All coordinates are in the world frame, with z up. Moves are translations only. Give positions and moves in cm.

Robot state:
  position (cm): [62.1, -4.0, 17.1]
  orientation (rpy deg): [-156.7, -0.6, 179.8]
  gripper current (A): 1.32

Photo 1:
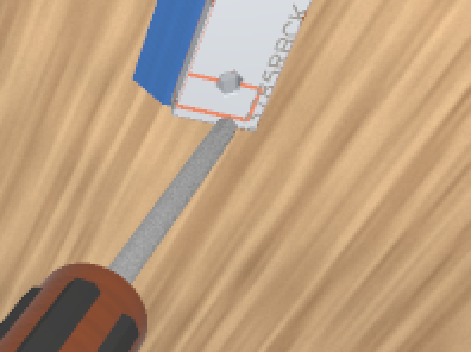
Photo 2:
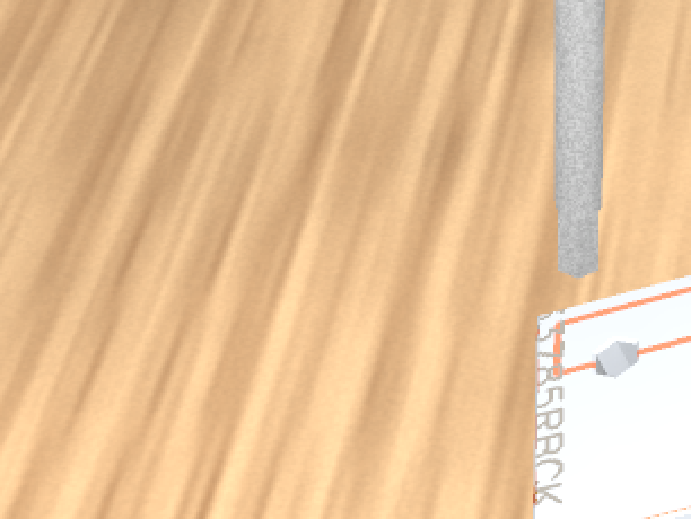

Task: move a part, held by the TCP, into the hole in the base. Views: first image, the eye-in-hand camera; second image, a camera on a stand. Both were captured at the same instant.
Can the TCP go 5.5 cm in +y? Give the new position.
[62.1, 1.5, 17.1]
